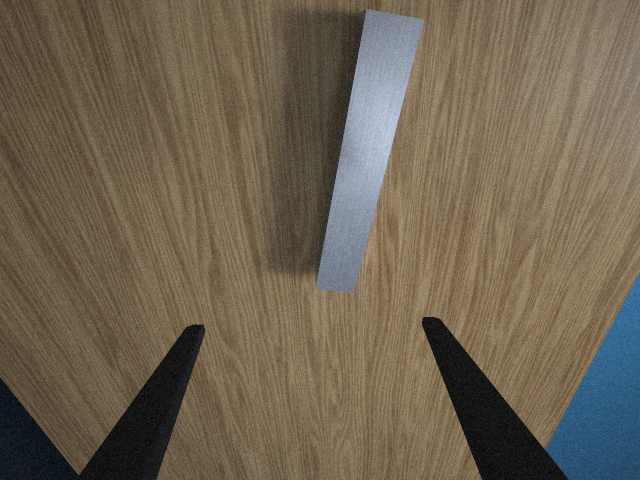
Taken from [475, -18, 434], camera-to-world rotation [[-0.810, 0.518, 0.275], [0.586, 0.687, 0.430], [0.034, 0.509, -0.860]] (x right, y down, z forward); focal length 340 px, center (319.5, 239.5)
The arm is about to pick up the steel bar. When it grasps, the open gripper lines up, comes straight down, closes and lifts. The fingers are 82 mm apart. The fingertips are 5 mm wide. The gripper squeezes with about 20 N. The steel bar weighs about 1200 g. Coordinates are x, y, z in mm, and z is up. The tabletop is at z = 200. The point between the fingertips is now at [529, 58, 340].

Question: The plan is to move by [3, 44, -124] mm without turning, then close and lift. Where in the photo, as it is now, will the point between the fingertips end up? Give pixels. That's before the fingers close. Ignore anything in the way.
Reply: [342, 240]

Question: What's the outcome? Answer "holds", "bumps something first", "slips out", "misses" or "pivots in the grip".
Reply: pivots in the grip

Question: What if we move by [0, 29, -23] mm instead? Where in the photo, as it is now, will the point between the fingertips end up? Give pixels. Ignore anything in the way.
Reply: [349, 325]

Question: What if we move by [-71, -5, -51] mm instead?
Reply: [434, 162]

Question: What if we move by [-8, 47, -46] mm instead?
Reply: [375, 307]

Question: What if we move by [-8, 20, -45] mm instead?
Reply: [348, 276]
